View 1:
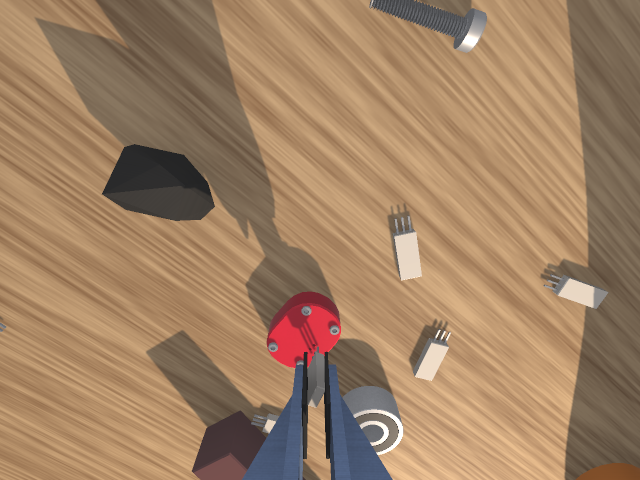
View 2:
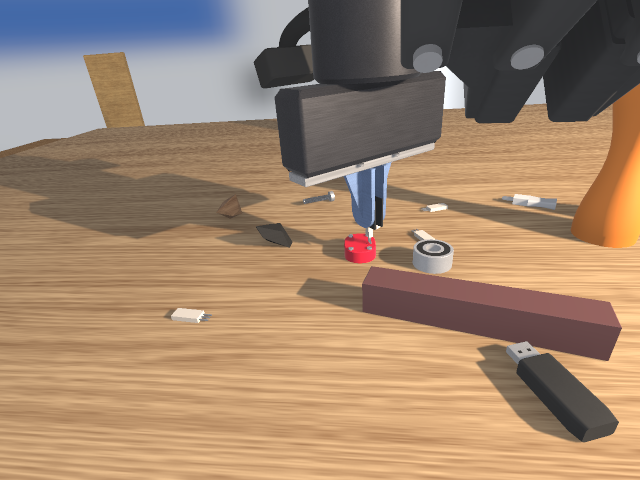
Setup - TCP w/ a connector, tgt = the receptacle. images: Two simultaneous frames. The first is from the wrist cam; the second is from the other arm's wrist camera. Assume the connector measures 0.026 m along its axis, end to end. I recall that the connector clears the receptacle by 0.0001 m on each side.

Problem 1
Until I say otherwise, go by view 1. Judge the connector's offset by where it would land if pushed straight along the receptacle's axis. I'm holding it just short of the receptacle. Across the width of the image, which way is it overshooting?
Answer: To the right.
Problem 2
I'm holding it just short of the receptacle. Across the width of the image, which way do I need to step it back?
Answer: To the left.
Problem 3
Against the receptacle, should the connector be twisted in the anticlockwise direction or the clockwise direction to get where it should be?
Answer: clockwise
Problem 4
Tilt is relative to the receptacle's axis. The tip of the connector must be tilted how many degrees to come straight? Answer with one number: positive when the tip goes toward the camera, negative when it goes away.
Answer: +4°
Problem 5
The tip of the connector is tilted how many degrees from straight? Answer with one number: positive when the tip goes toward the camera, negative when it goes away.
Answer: -4°
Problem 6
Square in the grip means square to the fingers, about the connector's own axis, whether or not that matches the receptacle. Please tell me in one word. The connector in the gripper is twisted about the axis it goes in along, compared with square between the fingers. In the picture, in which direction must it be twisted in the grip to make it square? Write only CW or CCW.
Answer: CCW
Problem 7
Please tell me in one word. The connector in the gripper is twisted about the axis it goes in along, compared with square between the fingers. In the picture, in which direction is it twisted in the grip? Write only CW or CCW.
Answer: CW
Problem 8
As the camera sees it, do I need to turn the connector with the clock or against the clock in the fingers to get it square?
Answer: against
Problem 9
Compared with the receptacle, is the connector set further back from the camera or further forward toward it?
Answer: Further back
